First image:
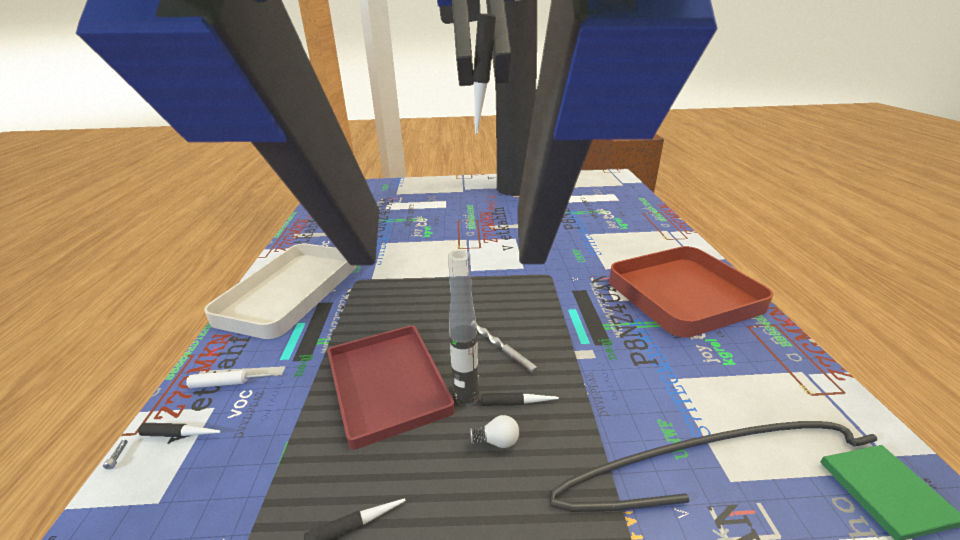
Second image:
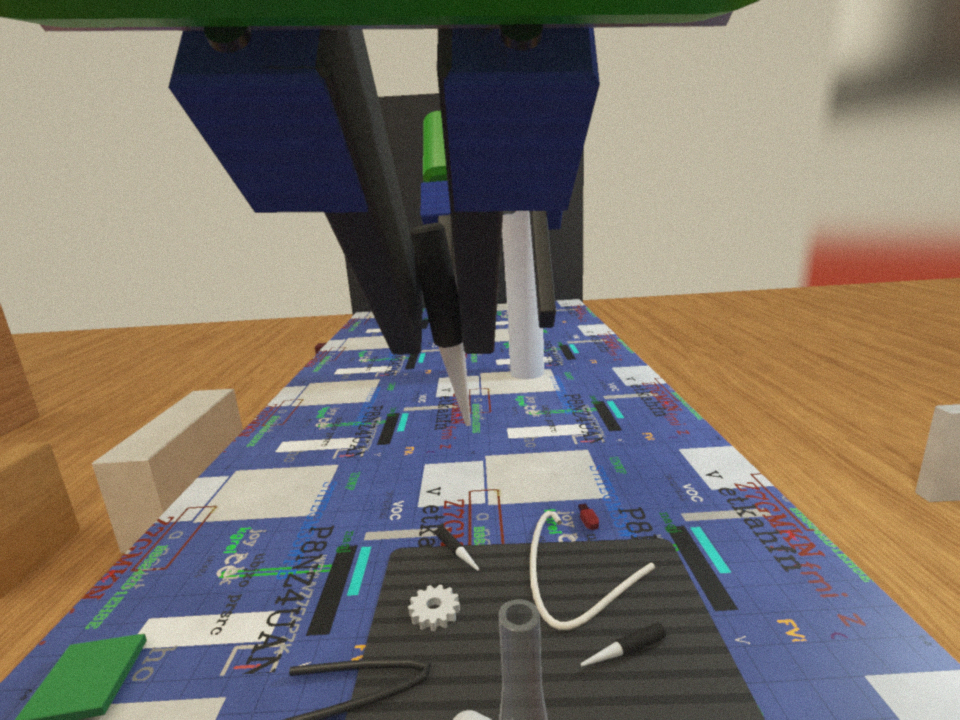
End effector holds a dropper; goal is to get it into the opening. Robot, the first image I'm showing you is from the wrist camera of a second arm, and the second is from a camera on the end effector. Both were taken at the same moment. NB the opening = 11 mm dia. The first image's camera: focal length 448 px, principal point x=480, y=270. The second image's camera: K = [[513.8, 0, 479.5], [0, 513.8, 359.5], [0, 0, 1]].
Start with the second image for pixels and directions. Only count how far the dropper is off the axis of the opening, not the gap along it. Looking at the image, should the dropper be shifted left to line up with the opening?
No

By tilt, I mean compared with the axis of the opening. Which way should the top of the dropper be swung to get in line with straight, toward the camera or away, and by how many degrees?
Away from the camera, 4°

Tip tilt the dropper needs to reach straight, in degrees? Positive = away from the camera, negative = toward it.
-4°

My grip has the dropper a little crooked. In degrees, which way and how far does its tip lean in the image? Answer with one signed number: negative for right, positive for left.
-7°

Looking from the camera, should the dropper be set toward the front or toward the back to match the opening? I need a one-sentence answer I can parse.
It should be set toward the back.

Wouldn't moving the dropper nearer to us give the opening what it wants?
No
